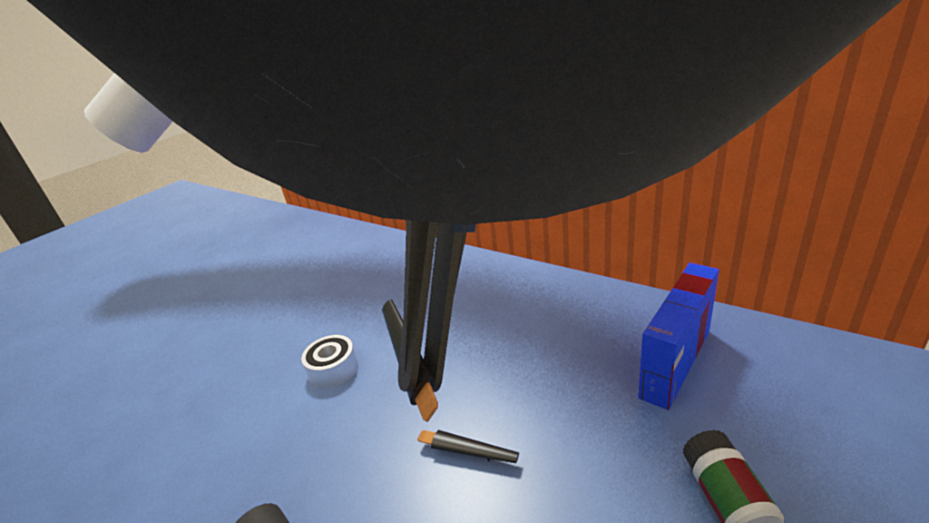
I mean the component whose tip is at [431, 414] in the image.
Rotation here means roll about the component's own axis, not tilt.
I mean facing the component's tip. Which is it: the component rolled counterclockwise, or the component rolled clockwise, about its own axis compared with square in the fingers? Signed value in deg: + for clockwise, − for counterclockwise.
+13

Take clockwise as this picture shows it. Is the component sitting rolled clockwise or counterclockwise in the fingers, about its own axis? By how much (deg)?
13° clockwise

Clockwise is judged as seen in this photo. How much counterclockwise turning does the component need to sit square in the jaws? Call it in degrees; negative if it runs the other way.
+13

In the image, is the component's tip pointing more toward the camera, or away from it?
toward
